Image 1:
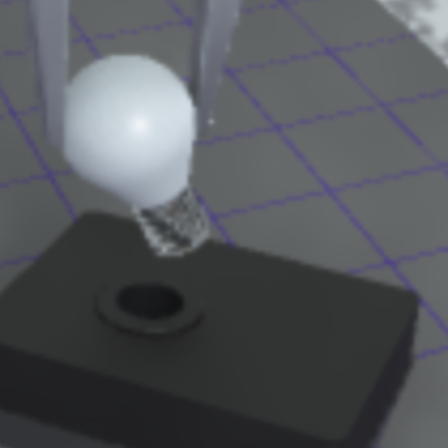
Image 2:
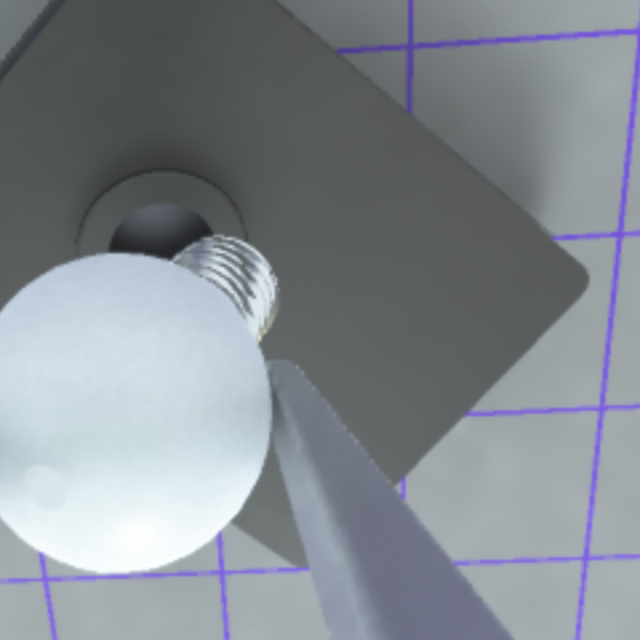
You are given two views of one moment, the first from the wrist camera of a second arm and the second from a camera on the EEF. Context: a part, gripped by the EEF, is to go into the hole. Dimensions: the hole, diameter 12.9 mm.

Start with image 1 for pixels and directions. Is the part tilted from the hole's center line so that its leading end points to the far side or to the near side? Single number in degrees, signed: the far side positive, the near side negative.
7
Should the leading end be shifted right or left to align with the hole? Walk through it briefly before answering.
Leading end at [182, 237], hole at [150, 300]
Gap along the axis ≈ 12.1 mm
Pushed straight in, it lands at [178, 293]
Its miss has a component of 27.4 px right
Scale that way ≈ 5.34 px/mm
Offset = 27.4 / 5.34 = 5.1 mm
Answer: Left
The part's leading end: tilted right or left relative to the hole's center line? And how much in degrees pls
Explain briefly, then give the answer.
Leading end at [182, 237]
30 mm back along its center line: [118, 108]
If it were straight, that would be at [193, 89]
The difference has a component of 73.1 px left
At about 5.69 px/mm, that's 73.1 / 5.69 = 12.8 mm
Its rear end leans asin(12.8 / 30) = 25° that way, so its leading end points right
Answer: Right, 25 degrees
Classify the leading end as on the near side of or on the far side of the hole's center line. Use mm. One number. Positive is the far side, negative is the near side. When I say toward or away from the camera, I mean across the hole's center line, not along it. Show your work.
Image 1: leading end at [182, 237], hole at [150, 300]
Image 2: leading end at [227, 287], hole at [163, 255]
Let g be the gap along the axis, d the offset away from image 1's camera, and s the offset to the right in image 1
s ≈ 5.1 mm
In image 1 it looks 11.9 mm out along the axis: 0.85 g + 0.52 d - 0.01 s = 11.9
In image 2 it looks 4.3 mm out along the axis: 0.39 g - 0.81 d + 0.43 s = 4.3
Solving: g = 12.1 mm, d = 3.2 mm
Answer: 3.2
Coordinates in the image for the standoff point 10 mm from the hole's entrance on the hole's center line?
[153, 254]
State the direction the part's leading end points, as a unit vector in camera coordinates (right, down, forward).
[0.39, 0.78, 0.49]
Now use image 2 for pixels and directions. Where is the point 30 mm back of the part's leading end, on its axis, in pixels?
[100, 426]
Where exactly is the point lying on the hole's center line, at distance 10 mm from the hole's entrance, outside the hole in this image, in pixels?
[169, 292]
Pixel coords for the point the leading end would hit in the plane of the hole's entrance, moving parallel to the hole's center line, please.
[213, 243]
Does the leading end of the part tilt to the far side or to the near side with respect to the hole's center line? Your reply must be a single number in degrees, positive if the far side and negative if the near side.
8
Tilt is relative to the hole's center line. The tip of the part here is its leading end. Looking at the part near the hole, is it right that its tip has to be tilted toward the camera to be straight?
Yes
